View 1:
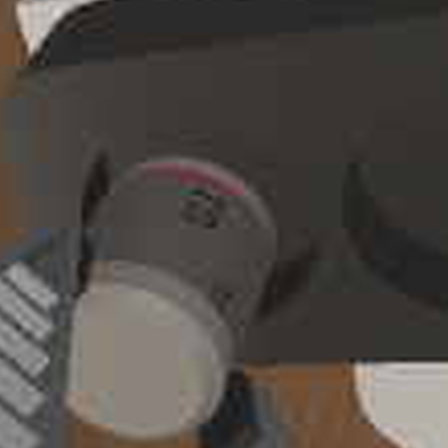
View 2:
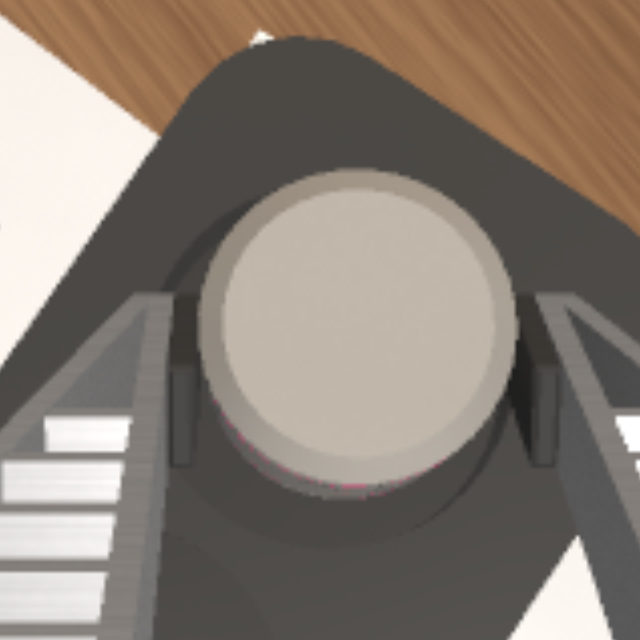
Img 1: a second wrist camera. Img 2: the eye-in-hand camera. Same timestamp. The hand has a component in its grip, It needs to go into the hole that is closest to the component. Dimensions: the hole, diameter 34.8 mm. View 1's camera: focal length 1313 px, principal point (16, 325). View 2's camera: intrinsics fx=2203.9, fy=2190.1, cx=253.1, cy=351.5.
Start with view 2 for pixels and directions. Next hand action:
It's lined up and straight, so push it straight in.
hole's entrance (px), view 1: (196, 229)
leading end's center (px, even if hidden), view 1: (190, 225)
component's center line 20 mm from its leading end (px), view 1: (151, 310)
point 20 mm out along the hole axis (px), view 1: (157, 315)
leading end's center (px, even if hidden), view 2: (341, 365)
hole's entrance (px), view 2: (329, 364)
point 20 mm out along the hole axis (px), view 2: (337, 340)
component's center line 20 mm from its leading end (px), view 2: (351, 341)
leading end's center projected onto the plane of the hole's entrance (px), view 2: (341, 365)
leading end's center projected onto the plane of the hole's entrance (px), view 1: (190, 224)
